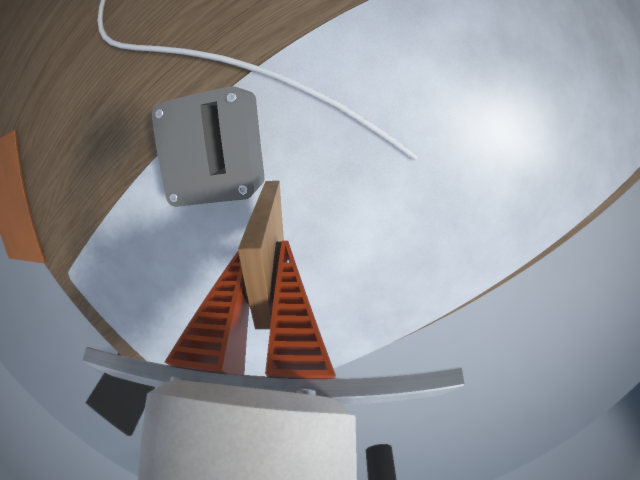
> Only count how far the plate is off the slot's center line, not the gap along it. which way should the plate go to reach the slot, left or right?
left
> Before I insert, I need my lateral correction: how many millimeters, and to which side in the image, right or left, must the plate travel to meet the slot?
30 mm, left
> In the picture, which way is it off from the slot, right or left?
right
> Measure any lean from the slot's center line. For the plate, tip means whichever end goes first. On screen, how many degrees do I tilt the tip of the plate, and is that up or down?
6.3°, down
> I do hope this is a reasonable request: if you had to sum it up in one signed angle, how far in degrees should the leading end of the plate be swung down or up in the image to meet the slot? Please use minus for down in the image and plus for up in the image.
-6.3°
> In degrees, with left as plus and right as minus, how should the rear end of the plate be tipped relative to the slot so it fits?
+3.0°
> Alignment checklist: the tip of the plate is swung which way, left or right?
left
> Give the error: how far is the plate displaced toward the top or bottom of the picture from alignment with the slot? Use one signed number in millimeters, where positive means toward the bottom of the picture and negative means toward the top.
+38 mm
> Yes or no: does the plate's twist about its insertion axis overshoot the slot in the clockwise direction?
Yes
